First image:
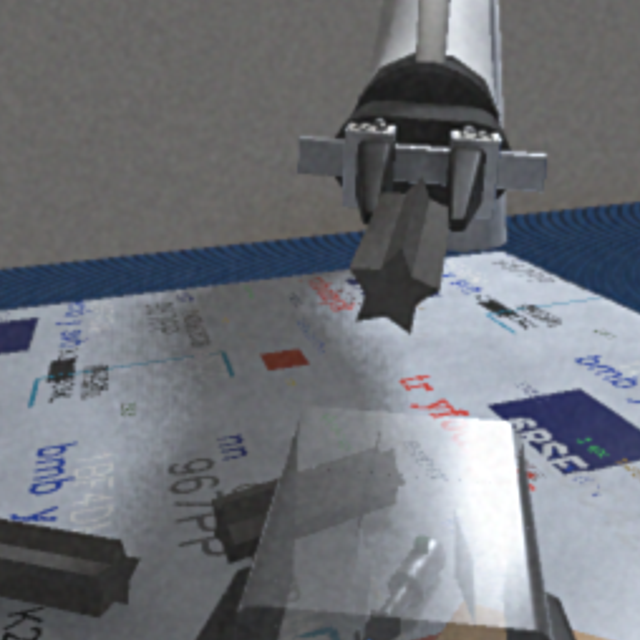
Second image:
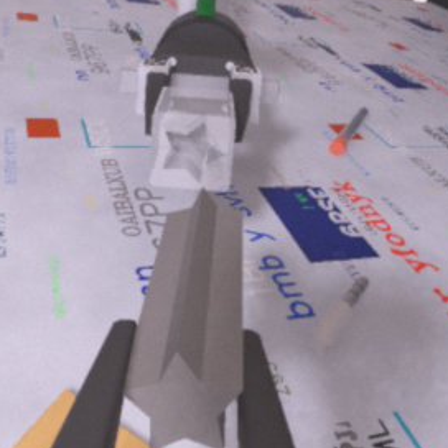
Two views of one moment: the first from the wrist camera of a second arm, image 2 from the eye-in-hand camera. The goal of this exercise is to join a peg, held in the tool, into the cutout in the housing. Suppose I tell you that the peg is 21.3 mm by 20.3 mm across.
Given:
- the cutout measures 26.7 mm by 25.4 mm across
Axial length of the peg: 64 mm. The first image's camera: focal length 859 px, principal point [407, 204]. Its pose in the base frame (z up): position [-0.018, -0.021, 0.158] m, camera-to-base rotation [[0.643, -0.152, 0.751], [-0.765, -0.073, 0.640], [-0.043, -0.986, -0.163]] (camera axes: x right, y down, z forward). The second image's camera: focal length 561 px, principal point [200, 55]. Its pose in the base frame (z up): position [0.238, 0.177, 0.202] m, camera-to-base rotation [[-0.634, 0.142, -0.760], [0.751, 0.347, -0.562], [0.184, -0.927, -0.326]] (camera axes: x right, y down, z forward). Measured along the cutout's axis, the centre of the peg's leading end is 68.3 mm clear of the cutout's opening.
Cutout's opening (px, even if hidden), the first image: [403, 506]
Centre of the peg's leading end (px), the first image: [391, 292]
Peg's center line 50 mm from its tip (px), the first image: [410, 226]
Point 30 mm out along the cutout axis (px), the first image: [411, 405]
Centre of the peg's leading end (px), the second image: [205, 222]
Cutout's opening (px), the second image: [191, 152]
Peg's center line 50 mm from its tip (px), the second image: [189, 349]
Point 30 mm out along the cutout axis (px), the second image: [187, 183]
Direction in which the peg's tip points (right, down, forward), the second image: [0.07, -0.21, 0.98]
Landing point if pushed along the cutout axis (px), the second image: [209, 139]
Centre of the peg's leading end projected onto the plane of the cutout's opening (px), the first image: [363, 468]
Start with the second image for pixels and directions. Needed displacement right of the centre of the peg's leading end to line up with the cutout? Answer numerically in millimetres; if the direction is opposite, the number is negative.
-6.6
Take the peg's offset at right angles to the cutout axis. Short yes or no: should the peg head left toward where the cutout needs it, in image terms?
Yes
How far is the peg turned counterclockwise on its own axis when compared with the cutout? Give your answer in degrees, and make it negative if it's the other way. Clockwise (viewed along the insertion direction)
27
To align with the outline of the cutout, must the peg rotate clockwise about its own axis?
Yes
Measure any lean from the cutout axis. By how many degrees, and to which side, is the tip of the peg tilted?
2° to the right
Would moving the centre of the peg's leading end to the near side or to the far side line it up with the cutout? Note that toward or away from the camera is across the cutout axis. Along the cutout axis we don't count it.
Far side
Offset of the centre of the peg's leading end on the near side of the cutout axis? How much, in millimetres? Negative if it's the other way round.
6.1
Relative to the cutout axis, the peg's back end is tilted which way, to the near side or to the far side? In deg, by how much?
Far side, 1°
